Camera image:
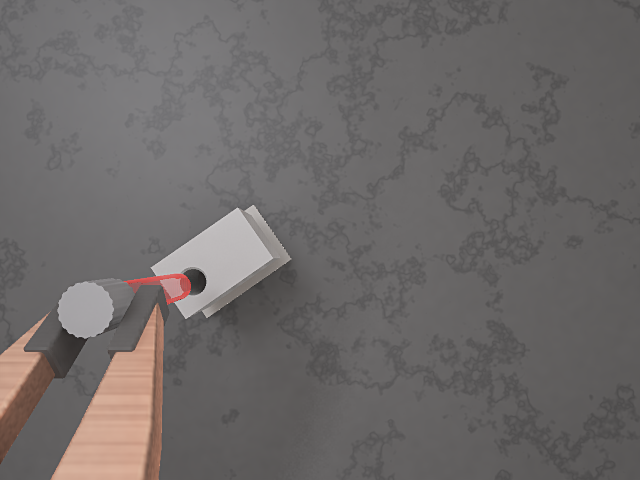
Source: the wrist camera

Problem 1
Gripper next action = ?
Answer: It's lined up and straight, so slide it straight in.
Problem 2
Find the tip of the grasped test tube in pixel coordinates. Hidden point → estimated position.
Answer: x=178, y=286
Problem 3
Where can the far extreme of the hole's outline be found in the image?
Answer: x=179, y=285
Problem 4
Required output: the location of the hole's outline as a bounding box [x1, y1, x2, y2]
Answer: [179, 269, 205, 295]
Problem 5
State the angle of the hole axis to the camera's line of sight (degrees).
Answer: 17
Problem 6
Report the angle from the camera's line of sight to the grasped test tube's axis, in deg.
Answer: 19
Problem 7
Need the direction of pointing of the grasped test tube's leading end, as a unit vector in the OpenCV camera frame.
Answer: [0.00, 0.04, 1.00]
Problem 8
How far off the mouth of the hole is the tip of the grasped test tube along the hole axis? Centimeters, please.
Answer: 2.2 cm
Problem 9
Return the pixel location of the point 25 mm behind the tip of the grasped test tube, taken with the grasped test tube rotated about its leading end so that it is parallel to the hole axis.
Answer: x=155, y=292
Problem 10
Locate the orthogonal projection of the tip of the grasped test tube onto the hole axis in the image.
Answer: x=177, y=286
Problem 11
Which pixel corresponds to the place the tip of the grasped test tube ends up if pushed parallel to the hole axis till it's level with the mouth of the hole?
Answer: x=193, y=282
